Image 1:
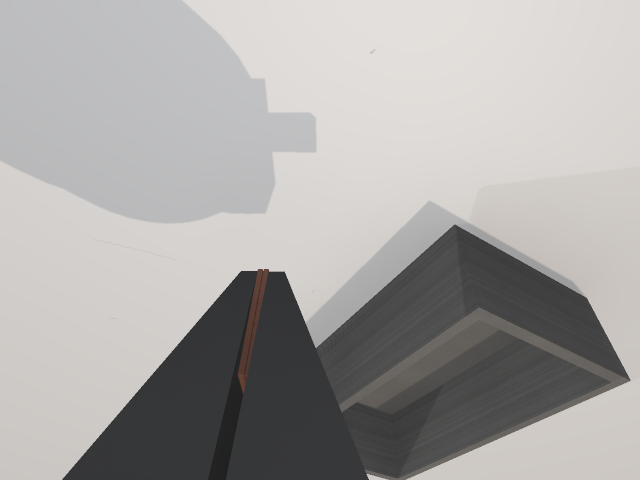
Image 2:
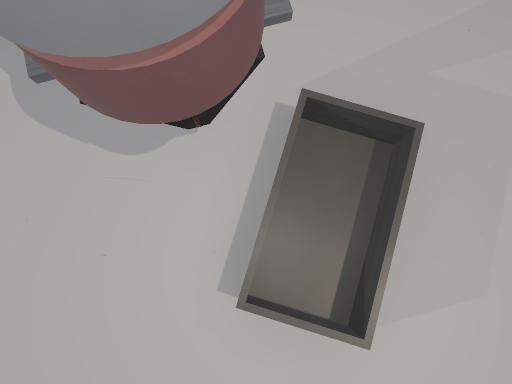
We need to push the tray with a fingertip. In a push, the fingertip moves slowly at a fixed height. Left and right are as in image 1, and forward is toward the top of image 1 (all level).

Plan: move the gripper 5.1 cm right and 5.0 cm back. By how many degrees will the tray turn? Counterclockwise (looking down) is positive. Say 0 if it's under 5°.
-10

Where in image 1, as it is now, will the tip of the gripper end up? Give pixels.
(419, 380)

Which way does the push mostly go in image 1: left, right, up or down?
right

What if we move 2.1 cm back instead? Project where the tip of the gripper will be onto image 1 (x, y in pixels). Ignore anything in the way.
(271, 329)

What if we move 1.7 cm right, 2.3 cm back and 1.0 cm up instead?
(325, 361)
